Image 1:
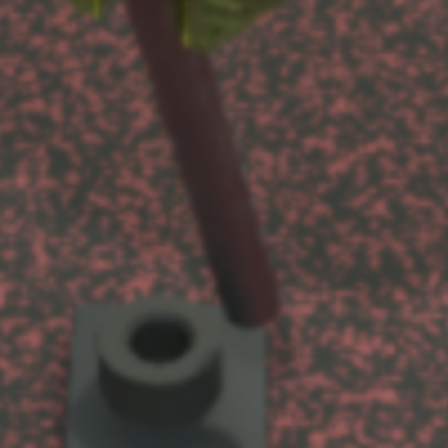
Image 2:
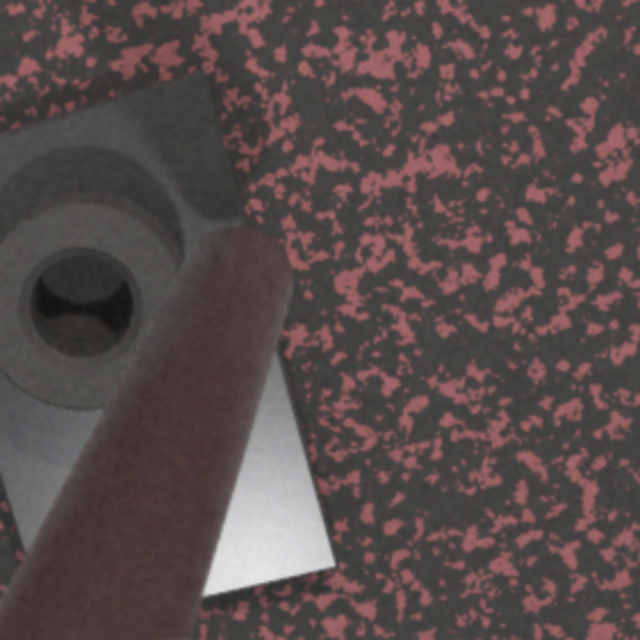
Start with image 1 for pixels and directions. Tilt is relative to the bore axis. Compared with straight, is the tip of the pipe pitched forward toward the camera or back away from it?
The tip is pitched back away from the camera.
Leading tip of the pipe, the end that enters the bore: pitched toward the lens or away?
Away
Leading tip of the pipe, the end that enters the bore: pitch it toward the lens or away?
Toward the lens
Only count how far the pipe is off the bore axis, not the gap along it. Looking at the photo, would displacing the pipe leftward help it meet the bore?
Yes
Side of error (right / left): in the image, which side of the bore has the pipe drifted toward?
Right
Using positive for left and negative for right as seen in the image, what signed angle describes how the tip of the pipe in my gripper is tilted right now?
-10.8°
